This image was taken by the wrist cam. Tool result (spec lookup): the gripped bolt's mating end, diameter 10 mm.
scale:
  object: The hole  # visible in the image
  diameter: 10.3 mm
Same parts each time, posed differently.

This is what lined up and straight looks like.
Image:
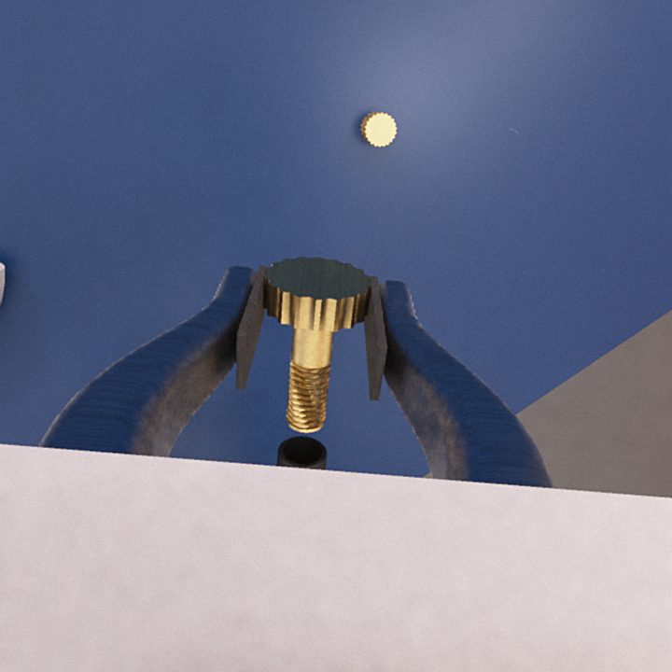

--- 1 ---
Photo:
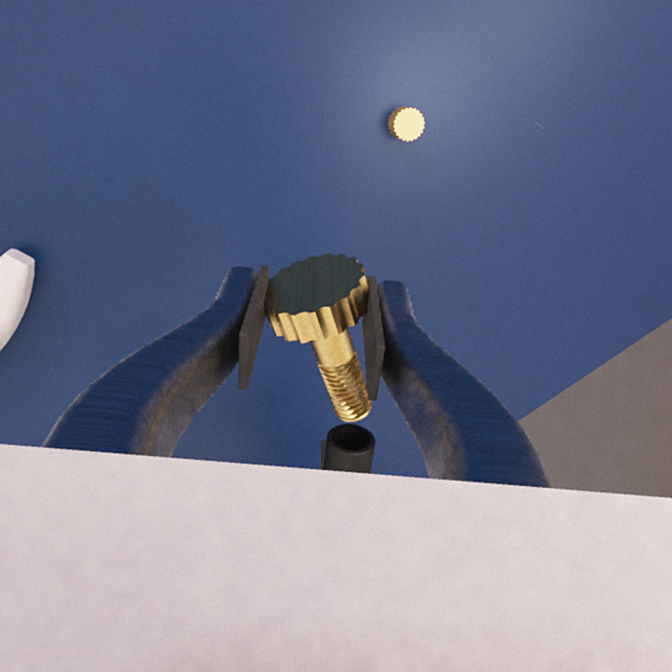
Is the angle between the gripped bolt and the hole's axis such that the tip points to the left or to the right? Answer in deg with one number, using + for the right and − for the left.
+19
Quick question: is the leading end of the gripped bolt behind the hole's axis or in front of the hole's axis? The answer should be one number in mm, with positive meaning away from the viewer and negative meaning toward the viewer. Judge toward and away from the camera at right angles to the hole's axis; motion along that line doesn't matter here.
+1.5
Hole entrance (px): (351, 437)
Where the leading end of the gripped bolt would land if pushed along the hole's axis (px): (350, 434)

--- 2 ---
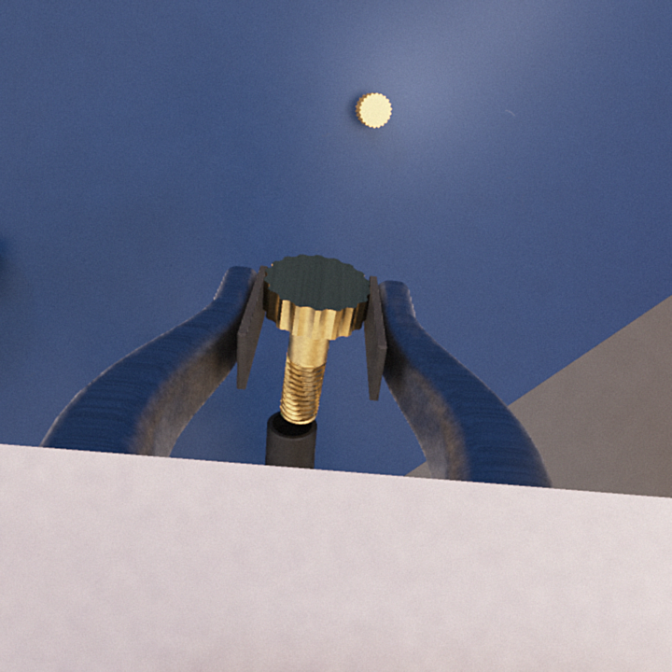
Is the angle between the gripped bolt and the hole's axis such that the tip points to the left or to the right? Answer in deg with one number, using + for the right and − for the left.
-3
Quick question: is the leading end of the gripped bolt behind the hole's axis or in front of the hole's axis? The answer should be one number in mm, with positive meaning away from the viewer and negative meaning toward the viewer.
+2.8
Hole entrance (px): (292, 423)
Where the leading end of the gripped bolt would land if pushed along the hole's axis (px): (298, 417)

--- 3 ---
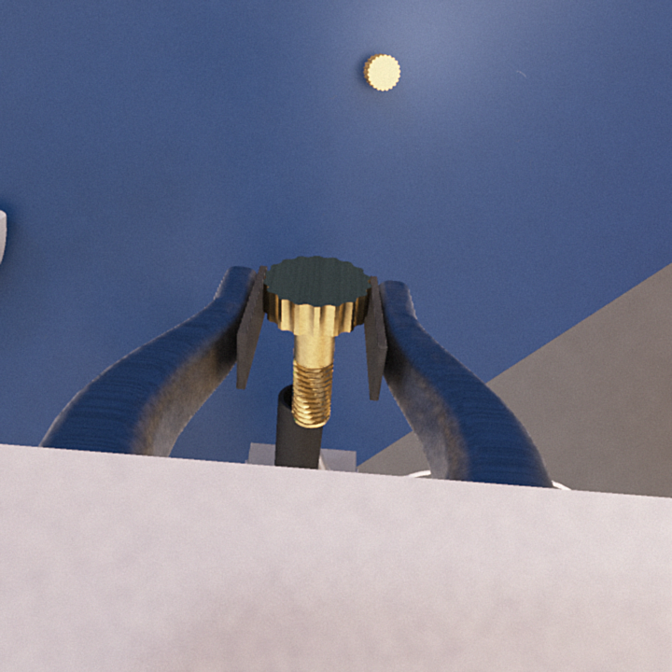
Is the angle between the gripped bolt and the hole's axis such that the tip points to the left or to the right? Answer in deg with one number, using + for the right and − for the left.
+2
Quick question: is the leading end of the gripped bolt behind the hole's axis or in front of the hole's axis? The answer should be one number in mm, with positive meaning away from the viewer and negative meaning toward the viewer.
-7.4
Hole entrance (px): (302, 397)
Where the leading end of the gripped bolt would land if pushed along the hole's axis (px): (310, 416)

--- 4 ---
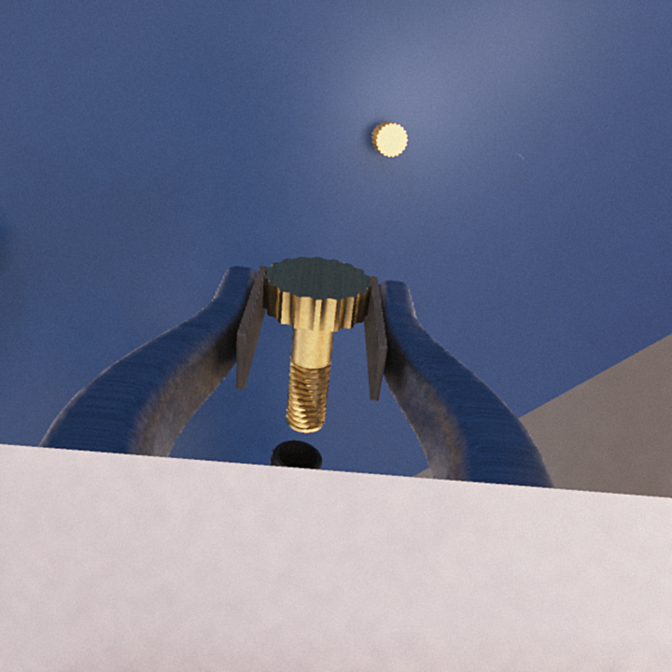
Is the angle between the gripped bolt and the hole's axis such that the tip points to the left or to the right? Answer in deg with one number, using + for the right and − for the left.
+6
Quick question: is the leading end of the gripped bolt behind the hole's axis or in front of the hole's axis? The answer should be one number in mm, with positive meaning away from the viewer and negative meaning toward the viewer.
+1.6
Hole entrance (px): (298, 455)
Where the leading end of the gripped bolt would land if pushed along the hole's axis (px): (298, 451)
